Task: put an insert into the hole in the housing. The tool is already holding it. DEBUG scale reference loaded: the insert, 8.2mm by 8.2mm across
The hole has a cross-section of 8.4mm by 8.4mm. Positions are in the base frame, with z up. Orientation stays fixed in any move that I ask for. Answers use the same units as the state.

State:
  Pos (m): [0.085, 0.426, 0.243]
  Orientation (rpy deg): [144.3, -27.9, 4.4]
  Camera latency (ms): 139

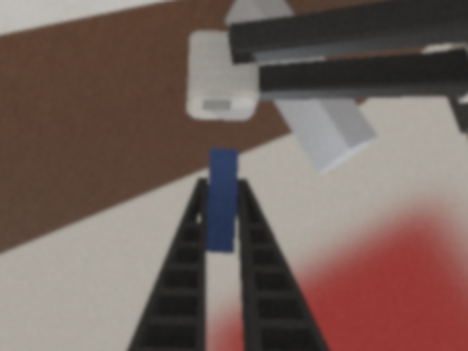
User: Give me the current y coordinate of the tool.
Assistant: 0.426 m
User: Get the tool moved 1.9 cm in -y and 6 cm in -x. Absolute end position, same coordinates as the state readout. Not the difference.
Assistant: [0.025, 0.407, 0.243]
